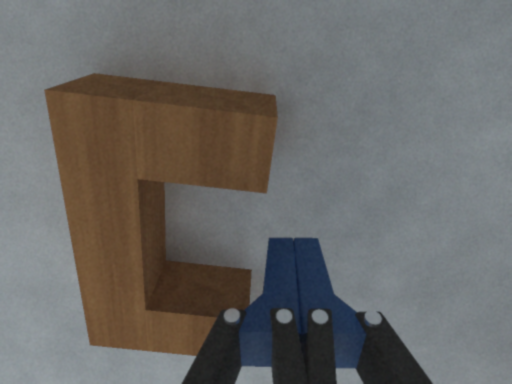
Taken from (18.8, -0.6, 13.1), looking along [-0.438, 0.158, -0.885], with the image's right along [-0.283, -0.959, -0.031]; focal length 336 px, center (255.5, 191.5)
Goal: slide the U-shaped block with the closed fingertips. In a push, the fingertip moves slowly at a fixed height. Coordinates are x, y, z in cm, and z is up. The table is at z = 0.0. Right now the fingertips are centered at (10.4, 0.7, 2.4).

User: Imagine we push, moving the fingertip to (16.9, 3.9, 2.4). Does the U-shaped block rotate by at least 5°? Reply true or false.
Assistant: true
